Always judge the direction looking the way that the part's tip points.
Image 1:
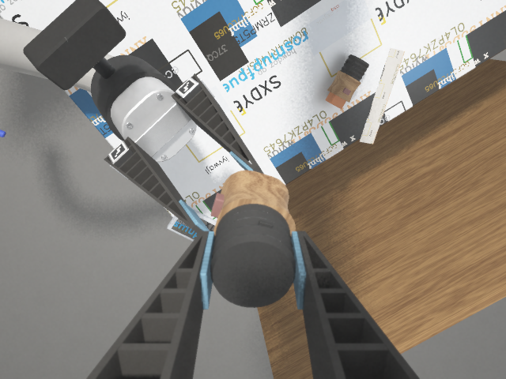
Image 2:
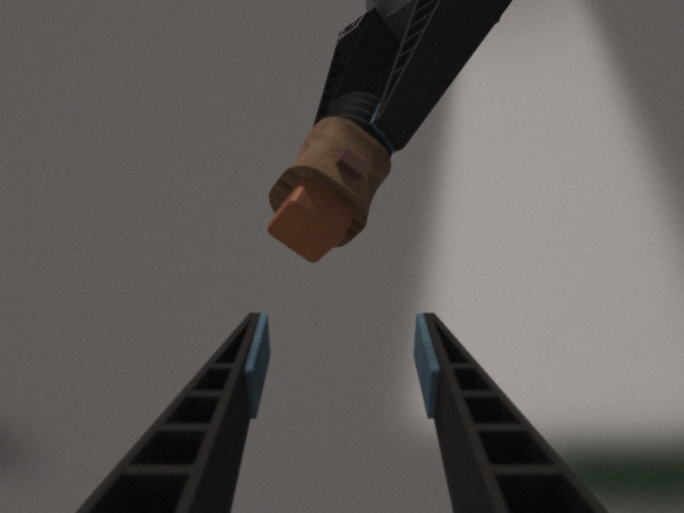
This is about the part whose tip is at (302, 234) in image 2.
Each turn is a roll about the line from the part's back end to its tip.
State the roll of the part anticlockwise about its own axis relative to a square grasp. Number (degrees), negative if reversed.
-17

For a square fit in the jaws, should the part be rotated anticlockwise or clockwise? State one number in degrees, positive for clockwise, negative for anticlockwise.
-17
